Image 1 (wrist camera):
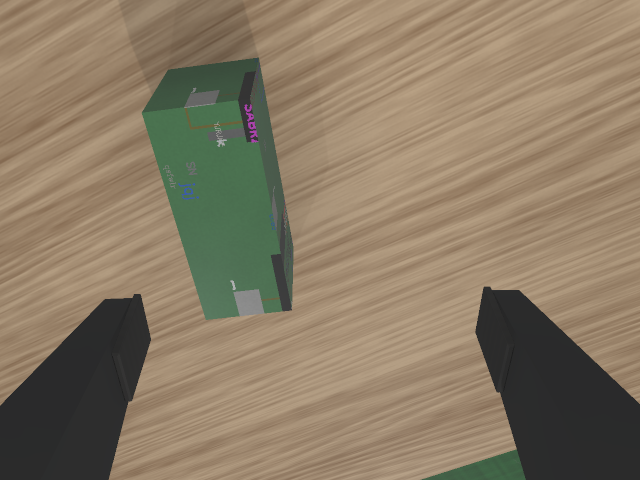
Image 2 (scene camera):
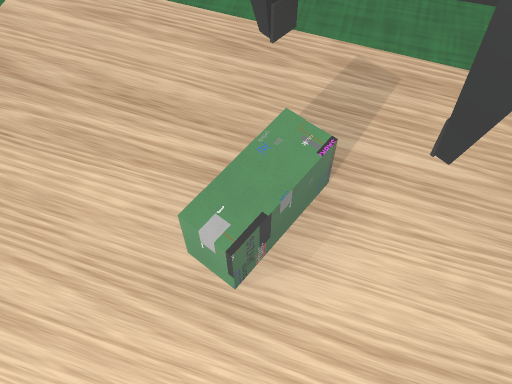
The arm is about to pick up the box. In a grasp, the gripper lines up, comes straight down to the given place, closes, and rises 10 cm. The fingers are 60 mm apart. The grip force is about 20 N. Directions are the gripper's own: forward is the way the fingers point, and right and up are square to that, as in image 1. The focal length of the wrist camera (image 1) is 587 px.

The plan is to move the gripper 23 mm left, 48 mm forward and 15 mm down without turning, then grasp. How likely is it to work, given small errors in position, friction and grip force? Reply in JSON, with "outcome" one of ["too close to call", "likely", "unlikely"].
{"outcome": "unlikely"}
